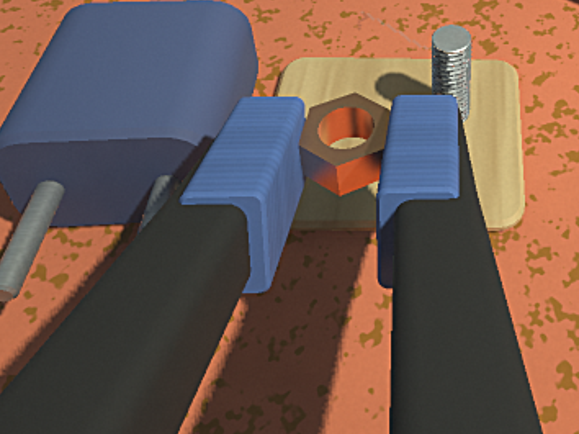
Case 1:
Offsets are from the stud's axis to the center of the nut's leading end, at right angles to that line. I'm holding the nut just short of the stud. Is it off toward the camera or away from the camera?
It's off toward the camera.
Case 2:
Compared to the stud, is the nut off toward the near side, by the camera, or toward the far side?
Toward the near side, 28.6 mm.
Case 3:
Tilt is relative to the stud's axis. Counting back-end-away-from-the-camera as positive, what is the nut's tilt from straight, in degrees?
3 degrees
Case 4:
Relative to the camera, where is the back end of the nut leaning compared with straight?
Away from the camera
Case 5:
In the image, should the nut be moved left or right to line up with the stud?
Right
